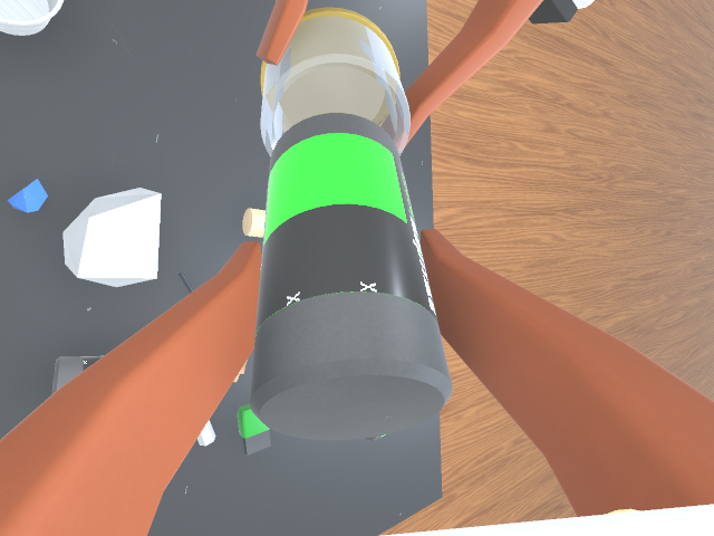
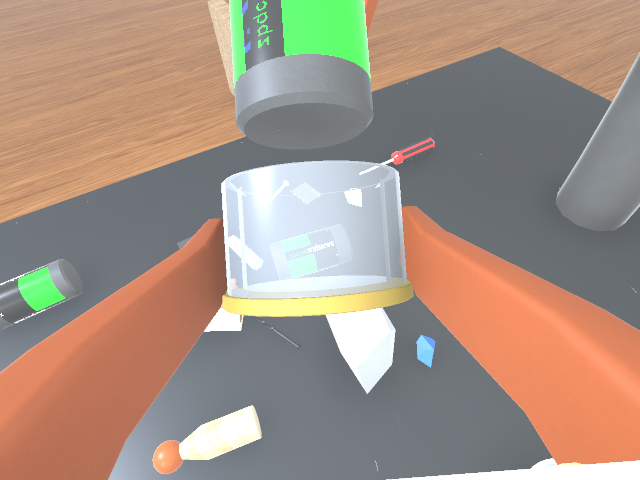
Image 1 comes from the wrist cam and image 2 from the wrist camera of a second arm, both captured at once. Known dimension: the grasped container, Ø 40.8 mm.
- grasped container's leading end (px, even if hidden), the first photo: (335, 168)
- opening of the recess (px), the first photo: (336, 132)
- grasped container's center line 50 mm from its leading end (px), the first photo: (345, 299)
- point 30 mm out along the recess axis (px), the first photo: (343, 188)
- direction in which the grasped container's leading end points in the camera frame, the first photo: [-0.08, -0.79, 0.61]
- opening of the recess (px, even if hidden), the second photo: (310, 182)
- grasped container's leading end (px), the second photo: (305, 130)
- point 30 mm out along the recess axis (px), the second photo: (303, 80)
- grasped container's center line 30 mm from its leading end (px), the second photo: (299, 34)
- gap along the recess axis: 16 mm
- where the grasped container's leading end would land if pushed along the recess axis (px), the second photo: (309, 183)
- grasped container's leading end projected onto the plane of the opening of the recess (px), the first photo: (332, 139)
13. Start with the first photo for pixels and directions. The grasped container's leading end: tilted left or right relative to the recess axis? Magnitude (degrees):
right, 1°
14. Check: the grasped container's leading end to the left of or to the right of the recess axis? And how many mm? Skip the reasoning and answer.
left, 2 mm
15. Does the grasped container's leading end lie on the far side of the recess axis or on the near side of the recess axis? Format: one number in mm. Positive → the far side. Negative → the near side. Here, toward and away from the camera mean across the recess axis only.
2
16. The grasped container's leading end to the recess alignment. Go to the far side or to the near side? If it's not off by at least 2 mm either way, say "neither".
near side
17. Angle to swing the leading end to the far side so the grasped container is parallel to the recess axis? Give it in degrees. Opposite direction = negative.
2
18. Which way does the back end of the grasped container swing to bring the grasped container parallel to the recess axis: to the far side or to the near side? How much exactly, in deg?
near side, 2°
